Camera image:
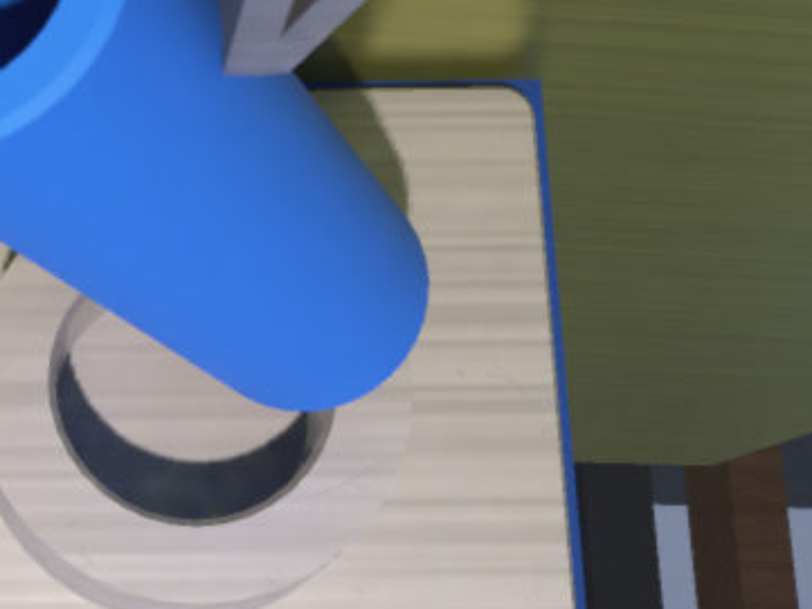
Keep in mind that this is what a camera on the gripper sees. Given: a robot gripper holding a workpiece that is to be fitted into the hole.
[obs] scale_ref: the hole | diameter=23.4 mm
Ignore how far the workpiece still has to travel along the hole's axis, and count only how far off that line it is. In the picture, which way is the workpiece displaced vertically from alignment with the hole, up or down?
Up
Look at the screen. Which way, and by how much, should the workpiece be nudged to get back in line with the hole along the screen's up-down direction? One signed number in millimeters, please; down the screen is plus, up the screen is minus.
+6 mm
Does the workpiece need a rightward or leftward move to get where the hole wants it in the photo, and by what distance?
Leftward, 9 mm
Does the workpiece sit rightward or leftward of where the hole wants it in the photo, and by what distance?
Rightward, 9 mm
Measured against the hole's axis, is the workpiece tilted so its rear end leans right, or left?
Left
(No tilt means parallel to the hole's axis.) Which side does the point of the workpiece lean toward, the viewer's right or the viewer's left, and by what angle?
The viewer's right, 20.1°
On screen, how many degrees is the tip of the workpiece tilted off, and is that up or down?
1.6°, up
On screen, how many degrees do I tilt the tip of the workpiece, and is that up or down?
1.6°, down
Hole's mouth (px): (192, 382)
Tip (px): (304, 289)
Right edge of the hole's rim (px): (329, 381)
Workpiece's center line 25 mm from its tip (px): (229, 221)
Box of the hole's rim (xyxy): [56, 251, 328, 517]
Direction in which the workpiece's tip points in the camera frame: [0.36, 0.24, 0.90]
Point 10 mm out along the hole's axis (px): (202, 357)
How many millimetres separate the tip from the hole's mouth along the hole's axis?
Can't tell exactly from nearly end-on: about 0 to 15 mm. A side view would settle it.
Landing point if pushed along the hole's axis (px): (294, 309)
